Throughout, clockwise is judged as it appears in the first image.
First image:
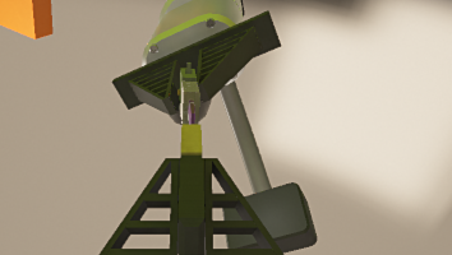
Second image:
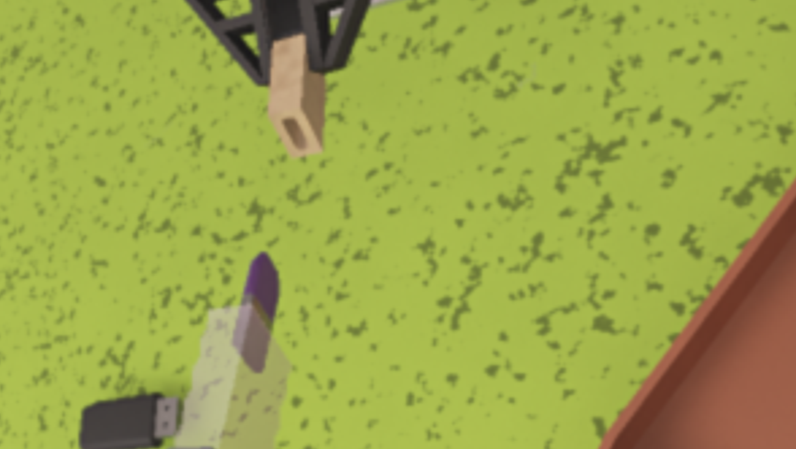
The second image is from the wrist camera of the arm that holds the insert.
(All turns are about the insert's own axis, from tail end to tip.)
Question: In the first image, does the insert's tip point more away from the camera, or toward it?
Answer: toward
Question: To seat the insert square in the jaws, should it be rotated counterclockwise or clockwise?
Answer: counterclockwise
